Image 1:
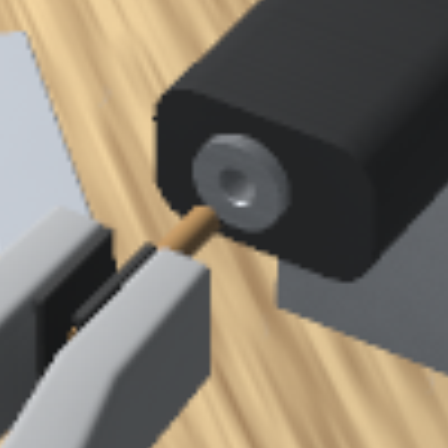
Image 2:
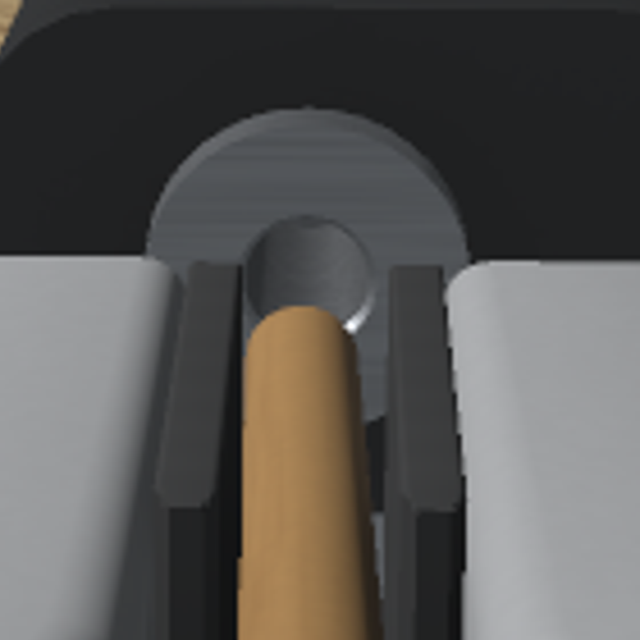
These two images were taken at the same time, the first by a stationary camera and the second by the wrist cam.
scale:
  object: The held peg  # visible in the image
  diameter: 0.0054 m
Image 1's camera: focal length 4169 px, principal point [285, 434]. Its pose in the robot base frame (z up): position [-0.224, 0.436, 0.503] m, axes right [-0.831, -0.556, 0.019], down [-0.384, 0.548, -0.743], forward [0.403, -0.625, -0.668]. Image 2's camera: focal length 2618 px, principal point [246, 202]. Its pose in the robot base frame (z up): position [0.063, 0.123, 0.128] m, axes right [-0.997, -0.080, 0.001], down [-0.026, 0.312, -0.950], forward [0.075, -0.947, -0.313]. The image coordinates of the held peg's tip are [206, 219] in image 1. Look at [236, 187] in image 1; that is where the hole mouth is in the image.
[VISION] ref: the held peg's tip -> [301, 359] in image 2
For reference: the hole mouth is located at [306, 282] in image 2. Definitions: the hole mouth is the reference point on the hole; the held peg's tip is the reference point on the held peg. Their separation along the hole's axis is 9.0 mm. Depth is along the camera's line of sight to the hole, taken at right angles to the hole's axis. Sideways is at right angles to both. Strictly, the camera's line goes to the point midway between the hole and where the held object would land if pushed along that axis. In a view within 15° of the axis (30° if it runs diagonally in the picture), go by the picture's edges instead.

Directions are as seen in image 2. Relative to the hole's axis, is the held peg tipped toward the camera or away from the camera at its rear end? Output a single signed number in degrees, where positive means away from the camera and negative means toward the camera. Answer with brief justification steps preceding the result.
If it were straight, the held peg would be seen about 22° from end-on
It's seen about 20° from end-on
Its rear end leans 22 - 20 = 2° toward the camera, so its leading end points away from the camera
So: -2
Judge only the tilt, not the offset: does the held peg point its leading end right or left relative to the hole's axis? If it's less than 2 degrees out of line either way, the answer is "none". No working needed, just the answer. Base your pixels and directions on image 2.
none
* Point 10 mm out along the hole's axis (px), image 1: [203, 220]
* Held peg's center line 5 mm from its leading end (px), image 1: [190, 235]
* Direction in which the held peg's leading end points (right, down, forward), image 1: [0.50, -0.55, 0.68]
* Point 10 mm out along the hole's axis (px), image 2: [305, 354]
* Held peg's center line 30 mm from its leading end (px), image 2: [310, 634]
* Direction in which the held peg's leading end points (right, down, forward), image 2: [0.01, -0.28, 0.96]
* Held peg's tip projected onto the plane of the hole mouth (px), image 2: [303, 293]
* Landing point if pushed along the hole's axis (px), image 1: [235, 189]
